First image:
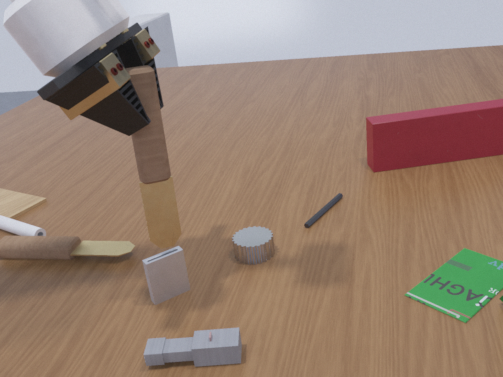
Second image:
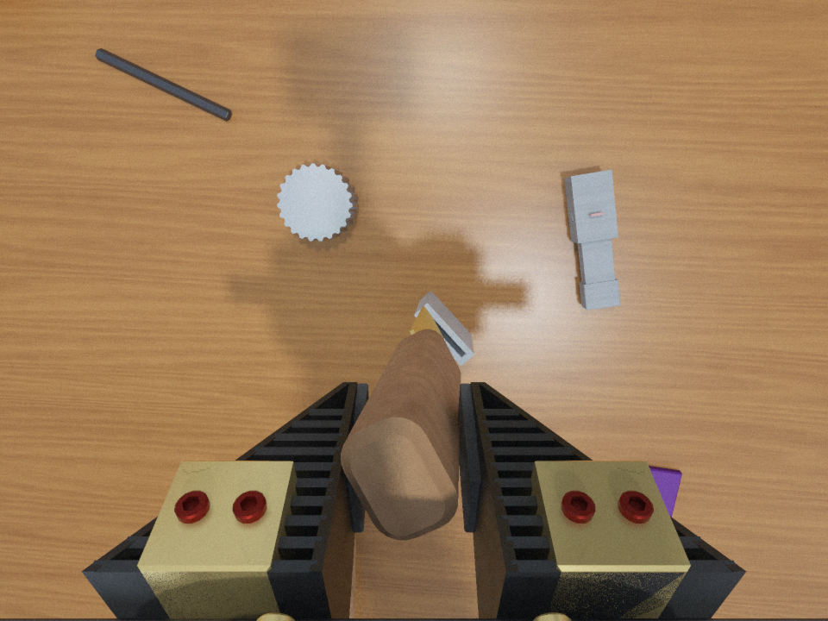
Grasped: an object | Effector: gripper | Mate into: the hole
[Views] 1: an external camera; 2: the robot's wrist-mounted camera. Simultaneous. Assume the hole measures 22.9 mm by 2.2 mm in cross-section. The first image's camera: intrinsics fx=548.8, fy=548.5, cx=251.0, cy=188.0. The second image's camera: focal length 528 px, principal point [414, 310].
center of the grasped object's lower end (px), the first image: [167, 247]
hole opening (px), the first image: [162, 254]
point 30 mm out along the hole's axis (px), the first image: [154, 216]
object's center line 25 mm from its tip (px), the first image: [161, 214]
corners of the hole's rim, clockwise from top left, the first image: [146, 260], [177, 248], [178, 249], [148, 261]
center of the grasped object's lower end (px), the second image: [437, 328]
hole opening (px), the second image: [444, 334]
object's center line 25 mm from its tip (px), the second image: [434, 343]
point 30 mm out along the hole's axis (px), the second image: [442, 354]
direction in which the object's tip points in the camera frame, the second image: [0.10, -0.17, 0.98]
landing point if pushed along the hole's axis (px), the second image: [438, 325]
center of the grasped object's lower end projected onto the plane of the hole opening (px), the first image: [168, 253]
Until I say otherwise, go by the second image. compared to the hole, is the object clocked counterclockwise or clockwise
clockwise
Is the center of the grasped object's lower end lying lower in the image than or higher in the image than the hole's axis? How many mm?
4 mm higher
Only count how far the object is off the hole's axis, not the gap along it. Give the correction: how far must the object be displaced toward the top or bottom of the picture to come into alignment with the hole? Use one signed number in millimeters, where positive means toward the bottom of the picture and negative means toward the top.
+4 mm
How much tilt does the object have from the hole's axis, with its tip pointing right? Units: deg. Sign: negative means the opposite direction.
+1
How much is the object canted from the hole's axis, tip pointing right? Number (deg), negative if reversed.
+1
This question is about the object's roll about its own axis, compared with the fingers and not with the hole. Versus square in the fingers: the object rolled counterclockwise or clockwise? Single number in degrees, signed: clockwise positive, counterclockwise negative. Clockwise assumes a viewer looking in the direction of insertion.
-28
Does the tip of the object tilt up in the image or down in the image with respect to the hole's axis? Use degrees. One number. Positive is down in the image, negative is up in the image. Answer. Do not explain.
+1
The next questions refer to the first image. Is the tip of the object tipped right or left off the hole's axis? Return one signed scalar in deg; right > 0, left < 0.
-1
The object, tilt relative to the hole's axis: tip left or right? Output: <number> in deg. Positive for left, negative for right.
+1
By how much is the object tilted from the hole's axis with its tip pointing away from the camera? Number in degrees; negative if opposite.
-1
